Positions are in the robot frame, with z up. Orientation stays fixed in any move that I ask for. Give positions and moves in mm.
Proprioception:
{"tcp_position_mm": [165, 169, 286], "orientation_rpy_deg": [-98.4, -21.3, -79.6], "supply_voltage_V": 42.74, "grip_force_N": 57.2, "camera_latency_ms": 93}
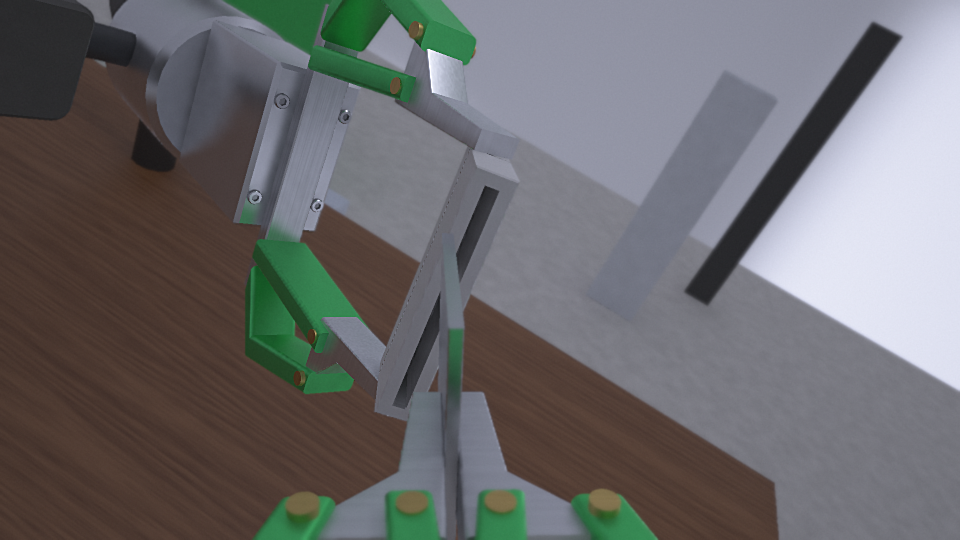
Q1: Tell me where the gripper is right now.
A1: [165, 169, 286]

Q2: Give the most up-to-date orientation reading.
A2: [-98.4, -21.3, -79.6]

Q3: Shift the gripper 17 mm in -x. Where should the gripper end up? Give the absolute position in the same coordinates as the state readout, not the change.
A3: [148, 169, 286]
